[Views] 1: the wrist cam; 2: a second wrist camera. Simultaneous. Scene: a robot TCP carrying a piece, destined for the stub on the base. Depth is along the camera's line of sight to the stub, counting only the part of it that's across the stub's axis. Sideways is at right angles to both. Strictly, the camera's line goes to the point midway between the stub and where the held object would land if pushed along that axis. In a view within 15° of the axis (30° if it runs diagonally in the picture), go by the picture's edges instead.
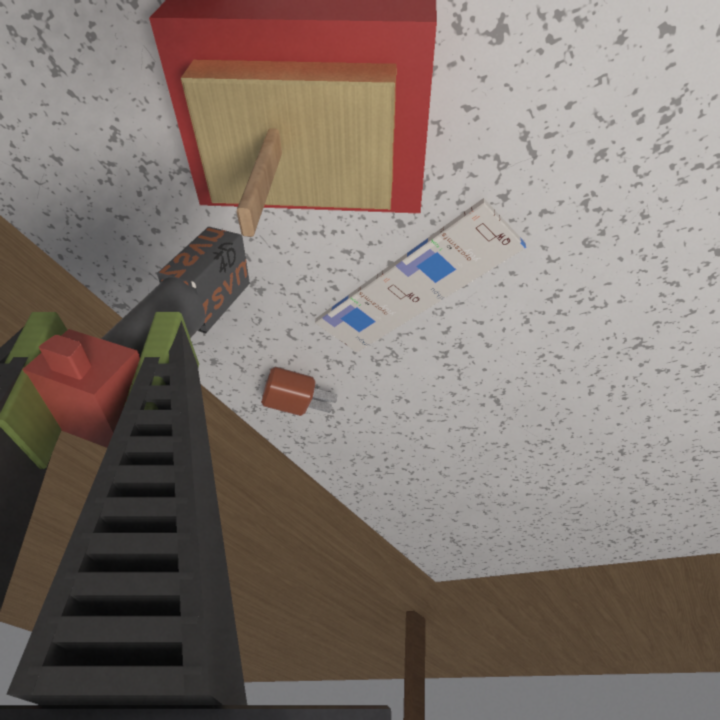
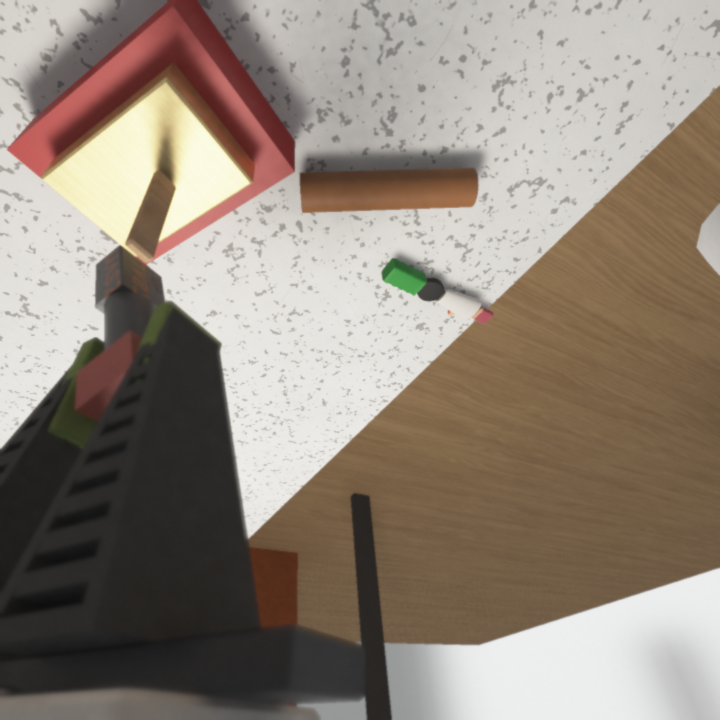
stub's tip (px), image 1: (244, 224)
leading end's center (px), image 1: (229, 255)
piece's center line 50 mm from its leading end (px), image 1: (106, 381)
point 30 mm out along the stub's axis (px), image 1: (218, 296)
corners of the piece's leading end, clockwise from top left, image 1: (207, 225), (242, 233), (250, 284), (217, 275)
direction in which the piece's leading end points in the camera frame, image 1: [0.36, -0.66, 0.66]
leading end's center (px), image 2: (129, 271)
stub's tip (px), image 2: (138, 253)
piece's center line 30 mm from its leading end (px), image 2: (133, 329)
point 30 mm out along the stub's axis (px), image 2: (115, 315)
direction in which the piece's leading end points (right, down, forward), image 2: [-0.36, -0.65, 0.67]
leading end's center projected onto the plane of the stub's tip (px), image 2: (138, 247)
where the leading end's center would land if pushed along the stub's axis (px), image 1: (239, 228)
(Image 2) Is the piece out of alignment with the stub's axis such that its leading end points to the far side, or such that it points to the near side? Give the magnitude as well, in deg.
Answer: far side, 13°
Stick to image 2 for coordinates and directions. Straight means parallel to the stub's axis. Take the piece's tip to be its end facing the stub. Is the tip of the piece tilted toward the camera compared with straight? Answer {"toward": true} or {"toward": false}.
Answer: {"toward": false}
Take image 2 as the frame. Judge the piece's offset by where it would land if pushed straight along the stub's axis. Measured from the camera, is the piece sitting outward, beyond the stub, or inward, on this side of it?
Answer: Inward
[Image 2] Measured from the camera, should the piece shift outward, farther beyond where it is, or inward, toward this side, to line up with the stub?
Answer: Outward
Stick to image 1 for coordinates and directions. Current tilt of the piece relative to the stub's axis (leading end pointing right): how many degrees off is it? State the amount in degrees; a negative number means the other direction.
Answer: 17
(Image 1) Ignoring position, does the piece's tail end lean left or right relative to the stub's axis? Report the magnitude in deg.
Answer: left, 17°
